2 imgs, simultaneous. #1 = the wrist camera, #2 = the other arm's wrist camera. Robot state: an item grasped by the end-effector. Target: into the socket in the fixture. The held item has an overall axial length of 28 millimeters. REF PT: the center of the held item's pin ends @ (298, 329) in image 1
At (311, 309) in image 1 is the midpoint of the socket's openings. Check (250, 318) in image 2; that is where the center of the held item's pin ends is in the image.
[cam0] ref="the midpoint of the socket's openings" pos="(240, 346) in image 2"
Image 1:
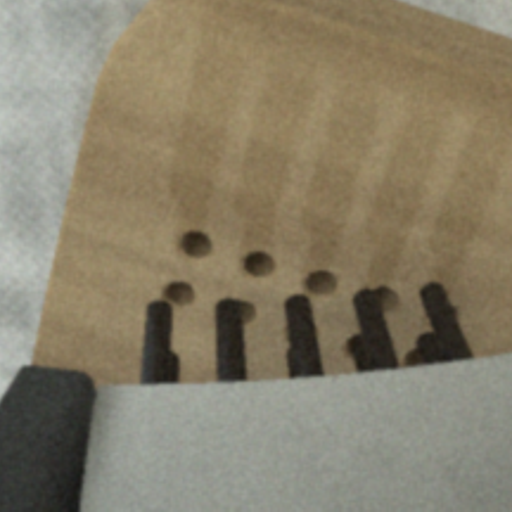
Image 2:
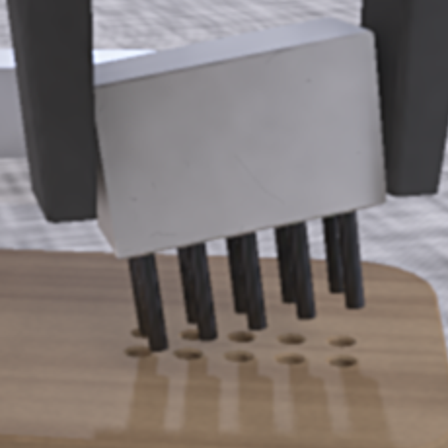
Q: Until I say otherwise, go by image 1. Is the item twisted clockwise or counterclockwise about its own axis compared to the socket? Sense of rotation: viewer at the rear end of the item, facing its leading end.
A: Counterclockwise
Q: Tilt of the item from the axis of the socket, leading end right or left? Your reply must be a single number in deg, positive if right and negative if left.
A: -8
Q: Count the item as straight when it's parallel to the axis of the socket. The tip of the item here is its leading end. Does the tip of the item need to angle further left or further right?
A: Further right
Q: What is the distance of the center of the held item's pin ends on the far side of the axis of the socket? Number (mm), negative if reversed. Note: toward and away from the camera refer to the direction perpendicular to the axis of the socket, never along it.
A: -0.3
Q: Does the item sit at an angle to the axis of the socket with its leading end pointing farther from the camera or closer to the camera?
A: Closer
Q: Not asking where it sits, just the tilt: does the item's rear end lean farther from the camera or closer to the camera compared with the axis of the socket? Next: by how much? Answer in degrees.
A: Farther, 2°
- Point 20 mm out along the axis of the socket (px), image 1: (304, 502)
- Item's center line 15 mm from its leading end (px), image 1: (322, 479)
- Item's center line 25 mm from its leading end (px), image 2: (220, 75)
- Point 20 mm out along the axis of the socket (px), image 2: (244, 156)
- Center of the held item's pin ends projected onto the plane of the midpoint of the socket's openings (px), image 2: (250, 347)
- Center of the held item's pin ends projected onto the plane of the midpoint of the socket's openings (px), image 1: (299, 305)
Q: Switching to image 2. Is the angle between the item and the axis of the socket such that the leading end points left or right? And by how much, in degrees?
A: Right, 8°
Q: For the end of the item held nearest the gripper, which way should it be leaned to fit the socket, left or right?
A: right
